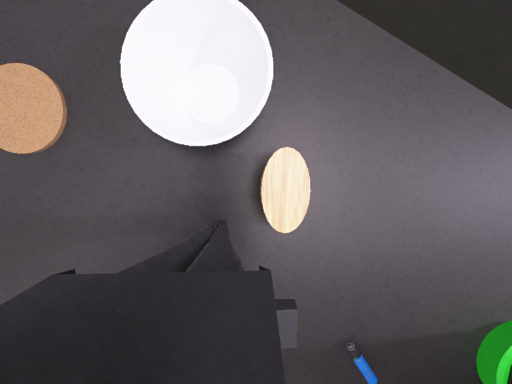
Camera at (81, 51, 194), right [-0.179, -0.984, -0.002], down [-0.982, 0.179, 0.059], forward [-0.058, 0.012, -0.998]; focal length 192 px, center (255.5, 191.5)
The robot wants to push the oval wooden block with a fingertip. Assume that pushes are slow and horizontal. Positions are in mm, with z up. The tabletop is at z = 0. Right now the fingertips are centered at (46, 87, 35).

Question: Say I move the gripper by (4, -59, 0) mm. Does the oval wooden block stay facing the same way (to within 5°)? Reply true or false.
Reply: false

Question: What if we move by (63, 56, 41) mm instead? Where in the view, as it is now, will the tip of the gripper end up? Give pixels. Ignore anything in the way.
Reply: (101, 161)

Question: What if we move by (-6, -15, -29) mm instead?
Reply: (243, 224)

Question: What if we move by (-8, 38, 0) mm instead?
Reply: (179, 245)

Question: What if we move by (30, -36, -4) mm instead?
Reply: (258, 186)
